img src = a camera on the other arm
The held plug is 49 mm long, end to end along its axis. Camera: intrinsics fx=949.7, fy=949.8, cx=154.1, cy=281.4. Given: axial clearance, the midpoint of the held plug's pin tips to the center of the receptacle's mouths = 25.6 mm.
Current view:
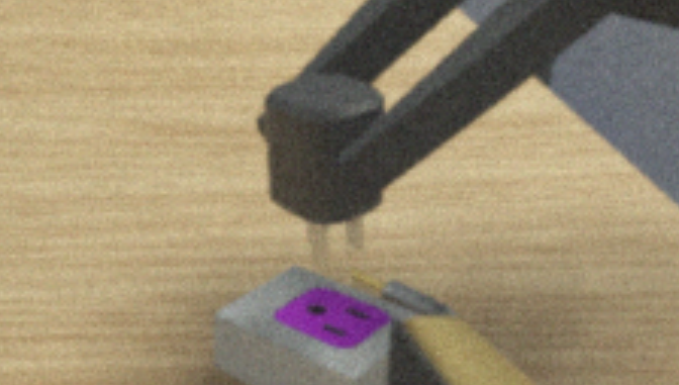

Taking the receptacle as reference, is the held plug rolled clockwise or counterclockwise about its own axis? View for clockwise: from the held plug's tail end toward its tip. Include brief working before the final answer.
Across its tip, its midline runs from (307, 255) to (345, 240)
Matched to the receptacle, that would run from (312, 258) to (340, 238)
So it's rolled about 15° clockwise
So: Clockwise
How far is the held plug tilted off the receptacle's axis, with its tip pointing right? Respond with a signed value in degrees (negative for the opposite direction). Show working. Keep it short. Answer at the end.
Tip at (326, 248)
30 mm back along its center line: (324, 154)
If it were straight, that would be at (333, 154)
The difference has a component of 8.7 px left
At about 3.61 px/mm, that's 8.7 / 3.61 = 2.4 mm
Its tail end leans asin(2.4 / 30) = 5° that way, so its tip points right
So: 5
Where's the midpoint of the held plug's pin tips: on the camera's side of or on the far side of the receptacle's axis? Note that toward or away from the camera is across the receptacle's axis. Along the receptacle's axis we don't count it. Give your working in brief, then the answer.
Tip at (326, 248), receptacle at (332, 316)
Gap along the axis ≈ 25.6 mm
Pushed straight in, it lands at (320, 320)
Its miss has a component of 5.8 px towards the camera
Scale that way ≈ 1.7 px/mm
Offset = 5.8 / 1.7 = 3.4 mm
So: Camera's side
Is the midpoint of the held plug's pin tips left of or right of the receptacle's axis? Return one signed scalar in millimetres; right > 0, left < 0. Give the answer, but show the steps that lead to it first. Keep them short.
Tip at (326, 248), receptacle at (332, 316)
Gap along the axis ≈ 25.6 mm
Pushed straight in, it lands at (320, 320)
Its miss has a component of 10.9 px left
Scale that way ≈ 3.26 px/mm
Offset = 10.9 / 3.26 = 3.3 mm
So: -3.3
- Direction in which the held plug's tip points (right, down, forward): [0.11, 0.86, 0.50]
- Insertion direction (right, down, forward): [0.02, 0.86, 0.50]
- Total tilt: 5°
